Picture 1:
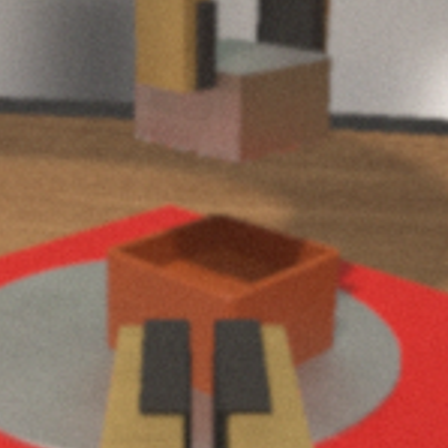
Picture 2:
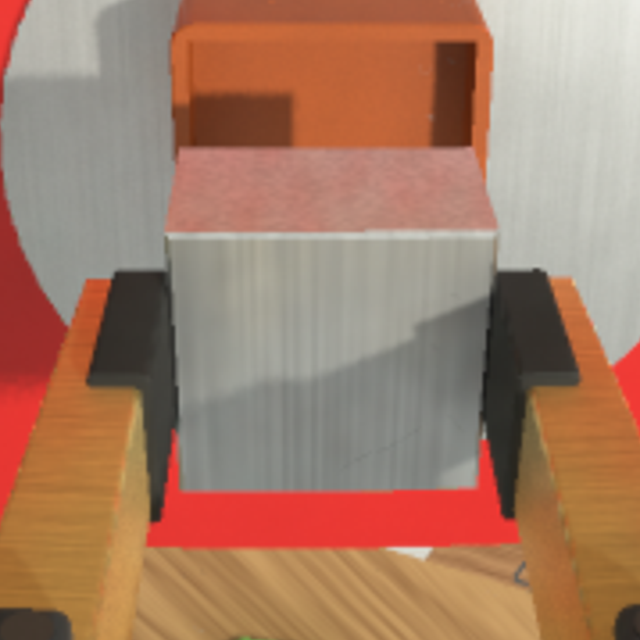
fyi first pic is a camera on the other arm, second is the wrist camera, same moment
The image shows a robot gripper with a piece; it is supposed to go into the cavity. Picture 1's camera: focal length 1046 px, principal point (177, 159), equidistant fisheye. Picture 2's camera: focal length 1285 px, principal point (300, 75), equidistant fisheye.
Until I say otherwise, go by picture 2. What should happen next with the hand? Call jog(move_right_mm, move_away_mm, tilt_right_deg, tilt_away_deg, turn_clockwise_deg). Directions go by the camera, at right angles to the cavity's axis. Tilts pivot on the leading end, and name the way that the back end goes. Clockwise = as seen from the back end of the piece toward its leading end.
jog(1.7, 0.9, 0, 0, 0)
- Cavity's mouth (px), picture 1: (223, 250)
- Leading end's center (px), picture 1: (232, 138)
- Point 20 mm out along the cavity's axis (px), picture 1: (225, 185)
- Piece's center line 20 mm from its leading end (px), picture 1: (234, 69)
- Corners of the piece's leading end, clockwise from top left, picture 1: (139, 137), (227, 115), (325, 138), (238, 164)
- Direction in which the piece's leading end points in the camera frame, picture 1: [-0.01, 0.96, 0.28]
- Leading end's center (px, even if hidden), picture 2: (325, 273)
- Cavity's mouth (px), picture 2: (331, 172)
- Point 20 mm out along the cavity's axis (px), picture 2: (334, 231)
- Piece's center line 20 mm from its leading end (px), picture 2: (329, 353)
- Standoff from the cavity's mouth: 34.1 mm
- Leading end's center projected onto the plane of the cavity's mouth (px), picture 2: (320, 168)
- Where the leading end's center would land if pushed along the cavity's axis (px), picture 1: (229, 249)

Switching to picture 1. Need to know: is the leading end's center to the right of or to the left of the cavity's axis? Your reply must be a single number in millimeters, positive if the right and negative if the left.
1.8
